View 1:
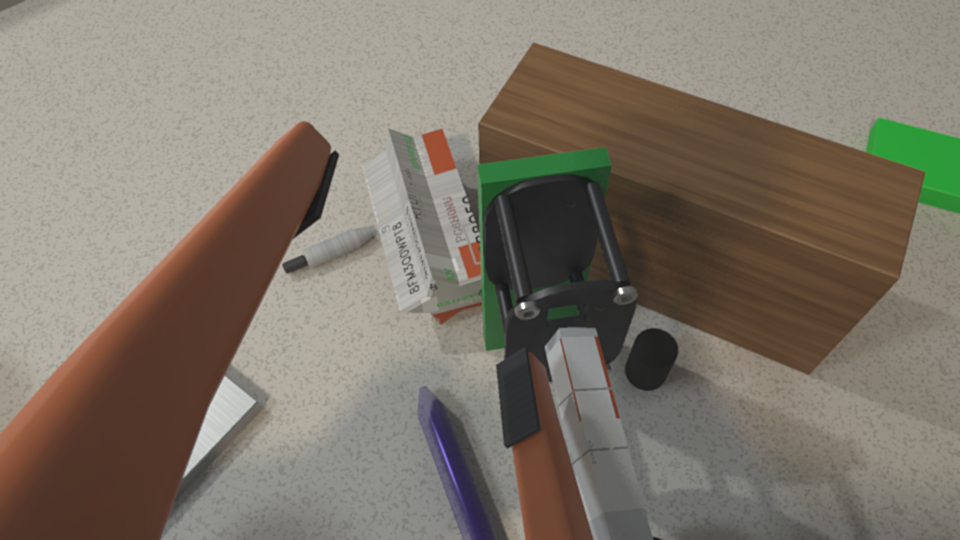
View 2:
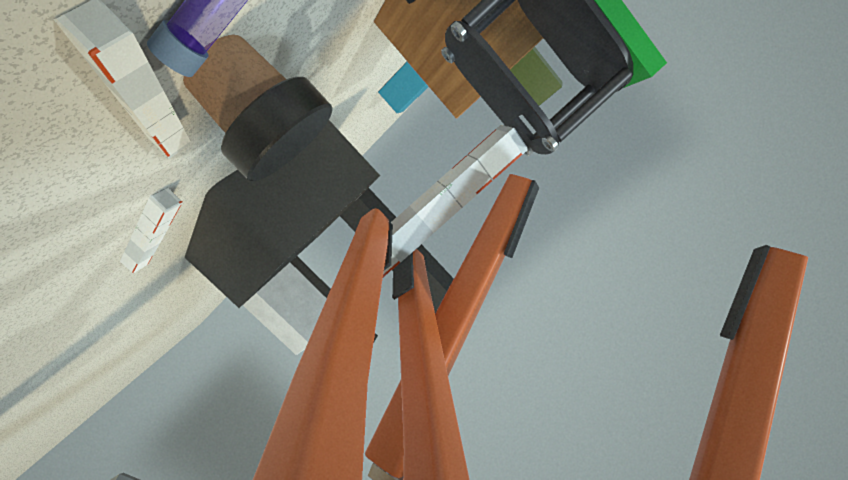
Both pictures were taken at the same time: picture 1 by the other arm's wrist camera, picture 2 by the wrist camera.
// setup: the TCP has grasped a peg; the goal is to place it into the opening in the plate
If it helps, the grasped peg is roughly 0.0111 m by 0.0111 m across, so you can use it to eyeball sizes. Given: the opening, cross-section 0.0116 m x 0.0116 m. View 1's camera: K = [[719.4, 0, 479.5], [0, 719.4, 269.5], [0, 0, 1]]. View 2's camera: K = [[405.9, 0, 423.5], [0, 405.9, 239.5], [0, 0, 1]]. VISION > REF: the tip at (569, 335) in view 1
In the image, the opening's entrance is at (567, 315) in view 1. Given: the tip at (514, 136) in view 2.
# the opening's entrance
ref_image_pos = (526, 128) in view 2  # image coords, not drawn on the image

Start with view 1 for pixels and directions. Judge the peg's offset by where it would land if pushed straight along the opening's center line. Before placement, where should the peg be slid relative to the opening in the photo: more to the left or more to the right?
It should be slid more to the right.
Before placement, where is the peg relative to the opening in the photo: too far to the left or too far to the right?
It's too far to the left.
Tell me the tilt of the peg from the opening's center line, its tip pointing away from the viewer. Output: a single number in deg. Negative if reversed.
-1
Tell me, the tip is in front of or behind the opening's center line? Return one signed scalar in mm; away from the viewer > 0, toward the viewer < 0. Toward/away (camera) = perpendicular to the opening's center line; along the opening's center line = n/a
1
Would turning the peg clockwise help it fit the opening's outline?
No.
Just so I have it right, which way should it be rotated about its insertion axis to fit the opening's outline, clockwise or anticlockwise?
Anticlockwise
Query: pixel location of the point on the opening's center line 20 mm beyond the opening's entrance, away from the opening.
(584, 380)
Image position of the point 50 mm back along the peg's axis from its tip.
(615, 517)
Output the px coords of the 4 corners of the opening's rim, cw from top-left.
(548, 309), (589, 302), (585, 321), (546, 327)
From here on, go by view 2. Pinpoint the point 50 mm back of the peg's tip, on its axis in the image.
(420, 219)
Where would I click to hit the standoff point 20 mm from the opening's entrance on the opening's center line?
(489, 162)
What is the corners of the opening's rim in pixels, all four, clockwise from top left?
(513, 119), (522, 114), (540, 137), (530, 140)
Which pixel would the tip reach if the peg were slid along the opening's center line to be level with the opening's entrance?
(525, 126)
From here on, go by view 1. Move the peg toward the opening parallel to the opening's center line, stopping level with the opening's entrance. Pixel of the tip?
(564, 317)
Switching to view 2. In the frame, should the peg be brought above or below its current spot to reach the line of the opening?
Below
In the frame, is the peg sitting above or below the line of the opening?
Above
